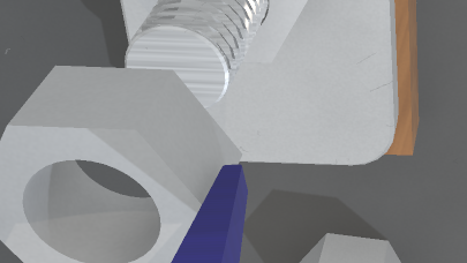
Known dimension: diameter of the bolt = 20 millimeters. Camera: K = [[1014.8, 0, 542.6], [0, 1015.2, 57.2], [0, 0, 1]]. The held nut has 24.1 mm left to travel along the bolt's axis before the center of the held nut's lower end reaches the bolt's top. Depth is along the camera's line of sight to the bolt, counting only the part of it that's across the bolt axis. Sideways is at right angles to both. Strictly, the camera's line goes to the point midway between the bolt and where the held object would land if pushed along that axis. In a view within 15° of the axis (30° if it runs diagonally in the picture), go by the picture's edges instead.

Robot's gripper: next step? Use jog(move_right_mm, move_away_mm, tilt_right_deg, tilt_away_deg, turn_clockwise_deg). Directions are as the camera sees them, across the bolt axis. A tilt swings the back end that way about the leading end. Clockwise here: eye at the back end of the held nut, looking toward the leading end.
jog(-0.1, -0.1, 0, 0, 0)
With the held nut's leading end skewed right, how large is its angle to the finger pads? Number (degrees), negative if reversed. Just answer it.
0
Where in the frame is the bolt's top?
(176,72)
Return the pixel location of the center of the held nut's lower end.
(131,148)
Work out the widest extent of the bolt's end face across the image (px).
101 px
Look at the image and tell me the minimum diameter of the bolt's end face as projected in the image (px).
78 px
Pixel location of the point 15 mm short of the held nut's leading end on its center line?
(97,206)
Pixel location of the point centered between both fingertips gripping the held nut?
(114,178)
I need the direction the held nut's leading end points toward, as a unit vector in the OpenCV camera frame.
[0.00, -0.51, 0.86]
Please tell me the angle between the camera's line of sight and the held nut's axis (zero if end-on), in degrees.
41 degrees
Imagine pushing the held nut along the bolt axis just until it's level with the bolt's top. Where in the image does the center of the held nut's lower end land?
(176,72)
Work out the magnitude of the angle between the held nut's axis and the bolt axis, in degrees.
0 degrees
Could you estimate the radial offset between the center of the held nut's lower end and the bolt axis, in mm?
0.2 mm
